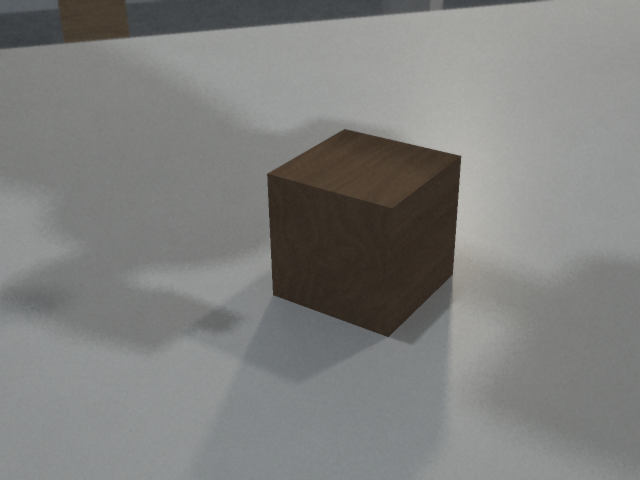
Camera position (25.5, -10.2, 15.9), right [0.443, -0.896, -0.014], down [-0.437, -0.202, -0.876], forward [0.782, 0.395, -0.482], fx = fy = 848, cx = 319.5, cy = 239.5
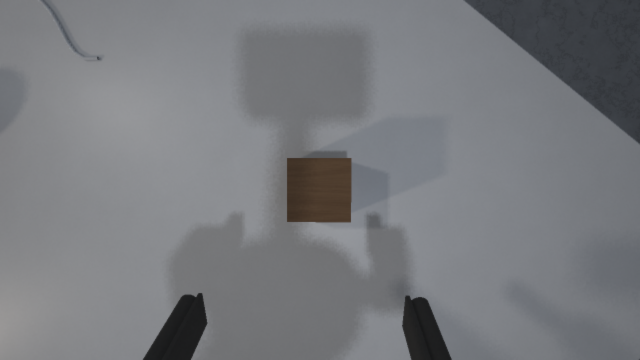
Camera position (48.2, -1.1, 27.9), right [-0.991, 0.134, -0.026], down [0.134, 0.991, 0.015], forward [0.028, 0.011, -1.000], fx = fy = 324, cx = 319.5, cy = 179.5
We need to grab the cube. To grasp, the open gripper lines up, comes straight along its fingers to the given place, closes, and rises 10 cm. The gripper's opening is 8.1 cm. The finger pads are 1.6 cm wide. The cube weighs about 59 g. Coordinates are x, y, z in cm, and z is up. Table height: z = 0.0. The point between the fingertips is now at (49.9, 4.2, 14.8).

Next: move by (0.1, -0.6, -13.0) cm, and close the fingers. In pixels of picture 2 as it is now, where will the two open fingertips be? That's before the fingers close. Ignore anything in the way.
(263, 235) and (363, 236)

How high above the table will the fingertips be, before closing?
1.8 cm

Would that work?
No

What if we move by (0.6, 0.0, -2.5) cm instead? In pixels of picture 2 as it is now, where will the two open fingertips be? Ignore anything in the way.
(212, 288) and (379, 290)

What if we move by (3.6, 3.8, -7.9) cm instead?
(205, 321) and (328, 323)

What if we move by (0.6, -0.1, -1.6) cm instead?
(204, 292) and (380, 294)

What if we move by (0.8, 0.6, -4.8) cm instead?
(225, 286) and (370, 287)

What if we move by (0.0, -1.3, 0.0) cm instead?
(201, 277) and (399, 280)

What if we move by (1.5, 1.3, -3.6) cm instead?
(206, 308) and (361, 310)
